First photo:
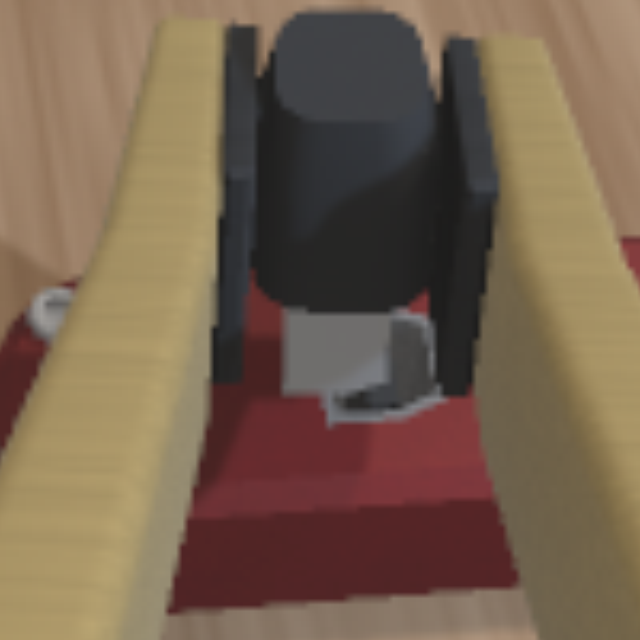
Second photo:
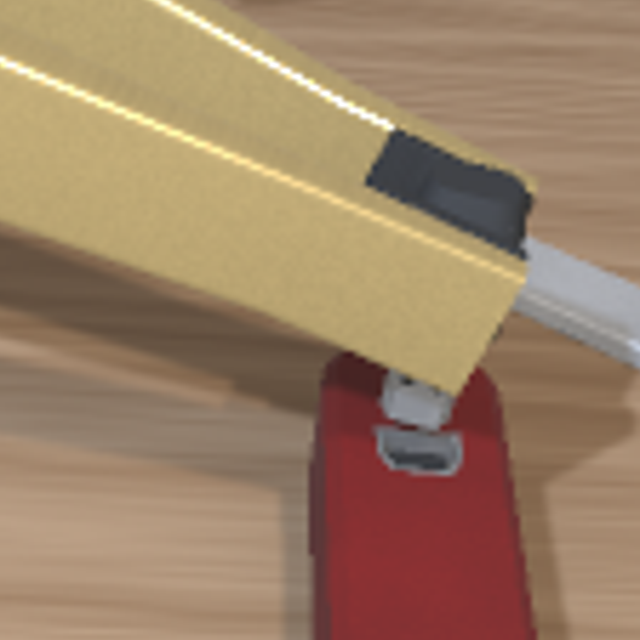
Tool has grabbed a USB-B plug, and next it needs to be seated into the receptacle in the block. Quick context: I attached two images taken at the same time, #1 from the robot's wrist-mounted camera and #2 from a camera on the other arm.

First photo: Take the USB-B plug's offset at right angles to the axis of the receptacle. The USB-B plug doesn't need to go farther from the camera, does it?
Yes, it does.
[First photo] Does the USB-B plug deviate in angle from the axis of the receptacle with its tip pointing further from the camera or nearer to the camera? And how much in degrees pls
Nearer, 5°
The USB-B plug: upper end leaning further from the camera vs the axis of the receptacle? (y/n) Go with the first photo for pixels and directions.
Yes
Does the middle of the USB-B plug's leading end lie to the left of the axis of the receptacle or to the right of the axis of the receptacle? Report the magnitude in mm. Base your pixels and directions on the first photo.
Left, 3 mm
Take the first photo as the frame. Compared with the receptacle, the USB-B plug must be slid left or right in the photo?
Right
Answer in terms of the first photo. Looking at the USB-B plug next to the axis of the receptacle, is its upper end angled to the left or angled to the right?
Left
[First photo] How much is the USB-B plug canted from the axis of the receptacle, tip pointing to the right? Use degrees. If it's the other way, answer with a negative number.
4
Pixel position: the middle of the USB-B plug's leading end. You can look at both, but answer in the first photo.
(334,351)
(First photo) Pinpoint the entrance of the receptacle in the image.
(379,361)
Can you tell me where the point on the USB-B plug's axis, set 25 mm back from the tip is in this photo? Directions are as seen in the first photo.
(347,108)
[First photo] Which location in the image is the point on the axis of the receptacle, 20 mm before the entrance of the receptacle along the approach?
(408,198)
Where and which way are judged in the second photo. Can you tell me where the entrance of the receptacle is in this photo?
(419,451)
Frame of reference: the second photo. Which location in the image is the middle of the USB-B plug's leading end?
(414,411)
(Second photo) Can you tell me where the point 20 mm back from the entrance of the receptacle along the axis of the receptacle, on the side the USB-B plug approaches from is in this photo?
(446,296)
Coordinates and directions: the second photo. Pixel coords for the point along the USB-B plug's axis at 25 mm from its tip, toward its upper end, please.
(468,213)
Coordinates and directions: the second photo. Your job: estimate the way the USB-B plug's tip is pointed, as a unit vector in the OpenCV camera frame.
[-0.19, 0.81, 0.55]
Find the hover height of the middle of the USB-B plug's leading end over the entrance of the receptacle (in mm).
3 mm
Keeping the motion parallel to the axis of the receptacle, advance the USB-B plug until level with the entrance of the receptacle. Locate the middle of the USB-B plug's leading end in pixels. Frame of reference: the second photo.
(410,434)
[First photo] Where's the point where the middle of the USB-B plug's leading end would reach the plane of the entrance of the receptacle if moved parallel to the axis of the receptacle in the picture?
(330,374)
